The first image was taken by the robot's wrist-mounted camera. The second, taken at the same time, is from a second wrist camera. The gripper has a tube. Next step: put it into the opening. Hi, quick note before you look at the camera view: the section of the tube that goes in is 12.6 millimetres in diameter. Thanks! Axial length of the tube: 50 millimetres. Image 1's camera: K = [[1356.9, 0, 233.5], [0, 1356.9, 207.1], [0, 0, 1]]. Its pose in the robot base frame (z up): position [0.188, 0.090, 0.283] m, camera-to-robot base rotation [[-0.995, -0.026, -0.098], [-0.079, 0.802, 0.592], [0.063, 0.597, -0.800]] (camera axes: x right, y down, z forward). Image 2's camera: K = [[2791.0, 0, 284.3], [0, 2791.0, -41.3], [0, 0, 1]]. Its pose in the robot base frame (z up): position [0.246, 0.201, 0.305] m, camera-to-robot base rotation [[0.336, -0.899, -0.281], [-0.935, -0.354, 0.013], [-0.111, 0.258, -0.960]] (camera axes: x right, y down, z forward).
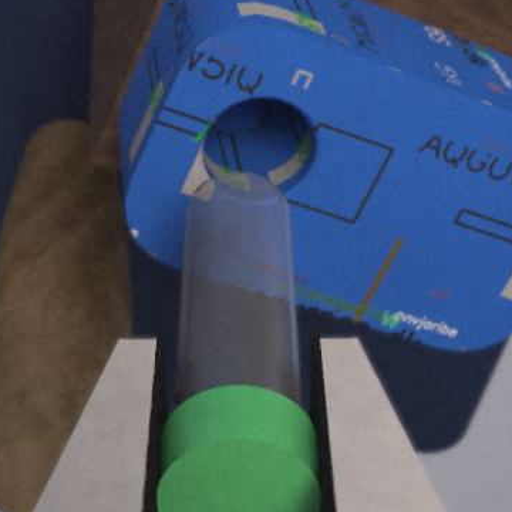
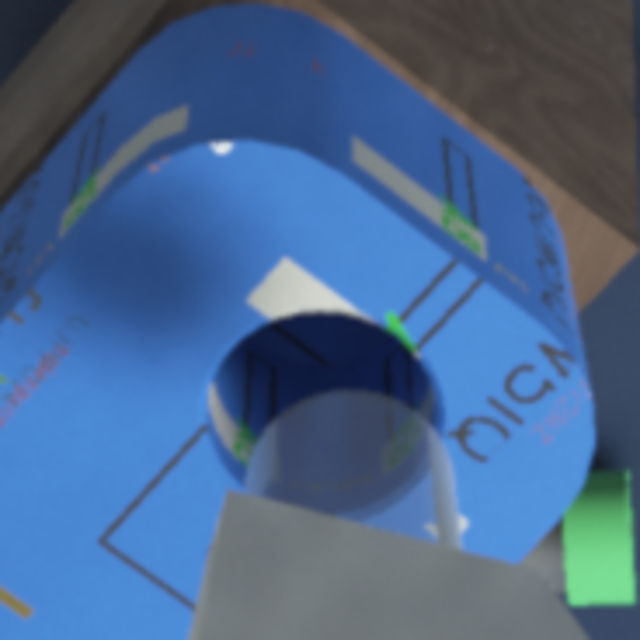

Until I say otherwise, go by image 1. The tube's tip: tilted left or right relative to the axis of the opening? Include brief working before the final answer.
Tip at x=237, y=211
30 mm back along its center line: x=238, y=366
If it were straight, that would be at x=271, y=358
The difference has a component of 33.9 px left
At about 9.71 px/mm, that's 33.9 / 9.71 = 3.5 mm
Its rear end leans asin(3.5 / 30) = 7° that way, so its tip points right
So: right
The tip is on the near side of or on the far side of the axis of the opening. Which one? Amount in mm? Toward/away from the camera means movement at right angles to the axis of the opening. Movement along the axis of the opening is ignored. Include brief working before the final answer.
Image 1: tip at x=237, y=211, opening at x=259, y=152
Image 2: tip at x=349, y=482, opening at x=321, y=418
Let g be the gap along the axis, d the offset away from image 1's camera, and s the offset to the right in image 1
s ≈ -4.6 mm
In image 1 it looks 6.3 mm out along the axis: 0.48 g + 0.88 d + 0.02 s = 6.3
In image 2 it looks 1.7 mm across the axis (right is positive): -1.0 d - 0.05 s = 1.7
Solving: g = 16.0 mm, d = -1.5 mm
So: near side, 1.5 mm
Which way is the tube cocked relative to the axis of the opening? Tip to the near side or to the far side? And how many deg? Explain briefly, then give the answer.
Tip at x=237, y=211
30 mm back along its center line: x=238, y=366
If it were straight, that would be at x=271, y=358
The difference has a component of 0.6 px to the far side
At about 7.77 px/mm, that's 0.6 / 7.77 = 0.1 mm
Its rear end leans asin(0.1 / 30) = 0° that way
So: 0 degrees
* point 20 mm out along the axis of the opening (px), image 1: x=281, y=229
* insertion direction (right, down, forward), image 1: [-0.11, -0.50, 0.86]
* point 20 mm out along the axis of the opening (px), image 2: x=320, y=583
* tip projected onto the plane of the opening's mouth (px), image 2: x=348, y=357
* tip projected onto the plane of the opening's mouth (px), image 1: x=223, y=150
